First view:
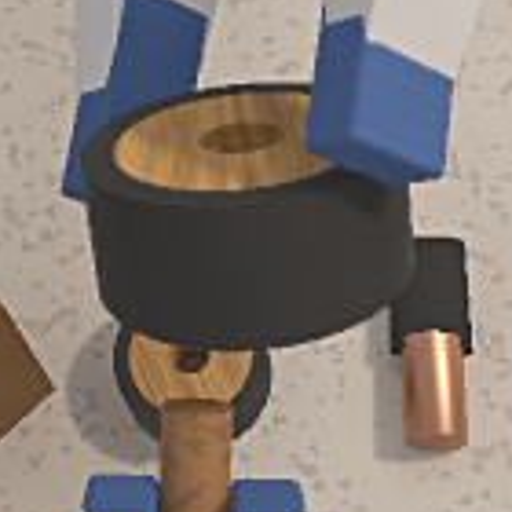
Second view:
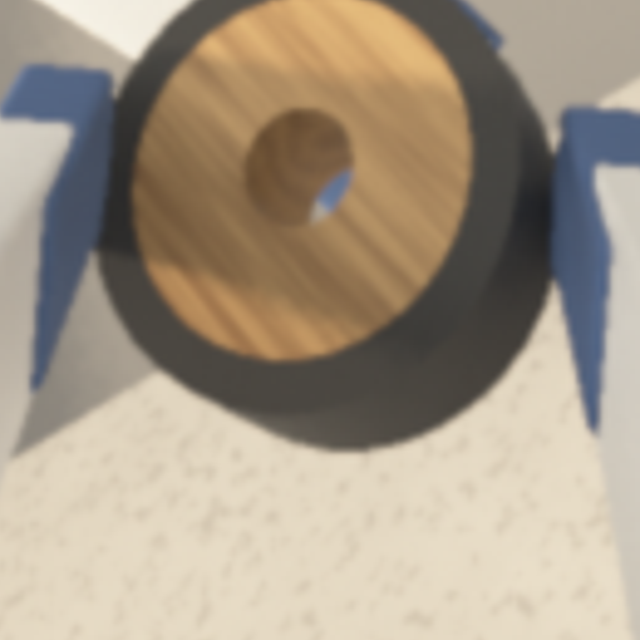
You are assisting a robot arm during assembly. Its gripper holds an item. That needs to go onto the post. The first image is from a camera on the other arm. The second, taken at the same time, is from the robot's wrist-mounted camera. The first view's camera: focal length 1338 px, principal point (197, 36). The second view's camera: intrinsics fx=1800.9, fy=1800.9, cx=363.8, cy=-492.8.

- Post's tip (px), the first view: (196, 405)
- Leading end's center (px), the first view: (255, 272)
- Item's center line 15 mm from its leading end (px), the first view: (243, 162)
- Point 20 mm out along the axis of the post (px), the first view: (201, 240)
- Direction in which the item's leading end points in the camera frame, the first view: [0.11, 0.95, 0.29]
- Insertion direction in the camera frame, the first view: [-0.03, 1.00, -0.04]
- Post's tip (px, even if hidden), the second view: (392, 119)
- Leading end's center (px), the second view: (361, 222)
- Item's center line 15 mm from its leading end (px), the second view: (310, 176)
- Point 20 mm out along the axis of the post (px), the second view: (360, 126)
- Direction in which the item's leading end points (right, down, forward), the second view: [0.30, 0.57, 0.76]
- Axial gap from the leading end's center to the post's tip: 16 mm
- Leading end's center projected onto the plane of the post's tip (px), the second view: (386, 209)
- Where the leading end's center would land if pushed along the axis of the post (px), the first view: (252, 397)

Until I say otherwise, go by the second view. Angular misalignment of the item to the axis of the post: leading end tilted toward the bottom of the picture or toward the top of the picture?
Down

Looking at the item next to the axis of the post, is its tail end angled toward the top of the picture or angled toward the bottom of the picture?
Up

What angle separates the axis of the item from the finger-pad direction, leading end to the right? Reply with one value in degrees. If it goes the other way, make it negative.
19.6

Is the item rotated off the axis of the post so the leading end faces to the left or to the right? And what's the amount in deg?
Right, 8.7 degrees

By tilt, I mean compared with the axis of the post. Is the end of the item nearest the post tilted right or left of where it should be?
right

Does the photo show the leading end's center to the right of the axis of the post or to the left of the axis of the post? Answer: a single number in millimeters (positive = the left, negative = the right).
1

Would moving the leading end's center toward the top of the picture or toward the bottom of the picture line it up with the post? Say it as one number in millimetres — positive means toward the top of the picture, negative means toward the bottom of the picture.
9

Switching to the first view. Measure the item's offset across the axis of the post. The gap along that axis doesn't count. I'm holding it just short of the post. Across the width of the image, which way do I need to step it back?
To the left.

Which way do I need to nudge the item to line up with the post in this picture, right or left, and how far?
Left, 7 mm
